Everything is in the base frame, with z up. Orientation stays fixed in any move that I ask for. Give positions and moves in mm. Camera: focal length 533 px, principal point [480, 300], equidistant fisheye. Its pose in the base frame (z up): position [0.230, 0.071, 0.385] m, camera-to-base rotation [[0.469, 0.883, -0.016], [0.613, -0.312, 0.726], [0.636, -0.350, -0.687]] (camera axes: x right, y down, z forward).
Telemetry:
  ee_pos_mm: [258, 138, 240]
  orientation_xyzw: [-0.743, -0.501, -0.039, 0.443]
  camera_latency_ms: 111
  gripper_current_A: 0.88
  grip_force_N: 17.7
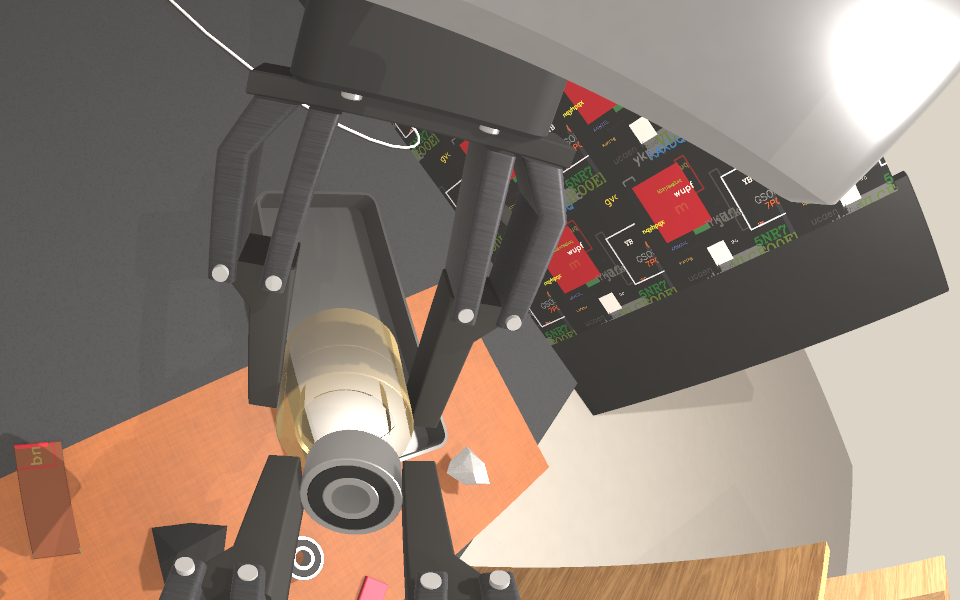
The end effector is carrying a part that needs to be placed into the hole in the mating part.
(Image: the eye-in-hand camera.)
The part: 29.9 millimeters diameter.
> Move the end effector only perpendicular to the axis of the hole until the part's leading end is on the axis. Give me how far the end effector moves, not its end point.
[-5, -1, 3]
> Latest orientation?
[-0.743, -0.501, -0.039, 0.443]
